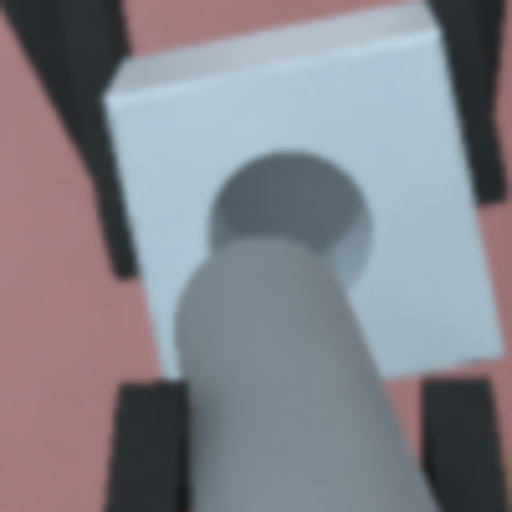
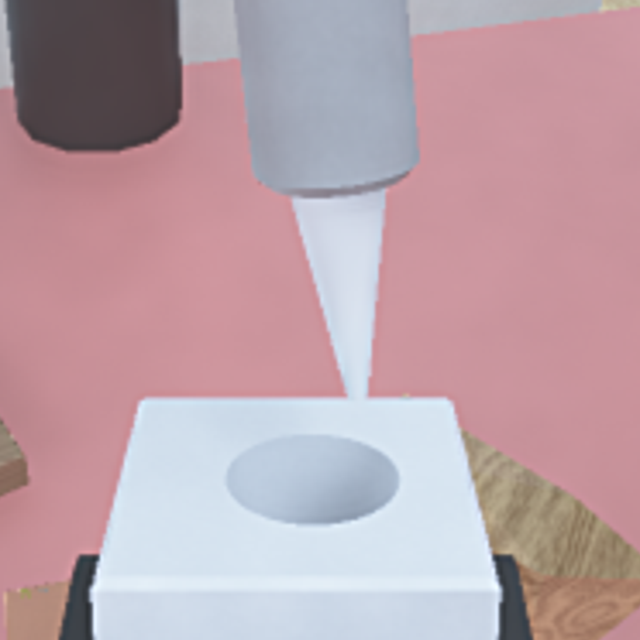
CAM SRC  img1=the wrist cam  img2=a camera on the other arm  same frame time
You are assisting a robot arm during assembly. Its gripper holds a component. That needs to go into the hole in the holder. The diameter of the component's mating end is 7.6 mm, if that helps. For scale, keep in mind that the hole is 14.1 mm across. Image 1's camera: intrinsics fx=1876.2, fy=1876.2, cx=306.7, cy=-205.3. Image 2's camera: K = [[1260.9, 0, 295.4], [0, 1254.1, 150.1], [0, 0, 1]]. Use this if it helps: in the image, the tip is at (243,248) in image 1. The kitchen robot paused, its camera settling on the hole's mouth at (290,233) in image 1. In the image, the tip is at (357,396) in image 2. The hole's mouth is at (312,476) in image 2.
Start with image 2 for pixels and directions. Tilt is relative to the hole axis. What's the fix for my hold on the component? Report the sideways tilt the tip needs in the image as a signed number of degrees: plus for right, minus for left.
-6°
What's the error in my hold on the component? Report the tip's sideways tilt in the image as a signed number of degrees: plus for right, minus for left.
6°
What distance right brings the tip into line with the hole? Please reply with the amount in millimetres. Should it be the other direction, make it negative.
-3.5
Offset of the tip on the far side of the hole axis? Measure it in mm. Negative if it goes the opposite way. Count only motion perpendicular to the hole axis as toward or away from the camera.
-1.6
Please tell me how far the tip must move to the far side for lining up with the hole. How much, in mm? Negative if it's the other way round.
1.6
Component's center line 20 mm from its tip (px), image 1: (264,330)
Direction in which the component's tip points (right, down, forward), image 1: [-0.11, -0.04, 0.99]
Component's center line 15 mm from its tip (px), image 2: (340,213)
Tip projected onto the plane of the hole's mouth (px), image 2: (356,487)
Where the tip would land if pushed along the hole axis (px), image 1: (245,222)
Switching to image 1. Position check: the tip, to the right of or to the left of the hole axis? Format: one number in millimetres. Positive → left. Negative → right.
3.7
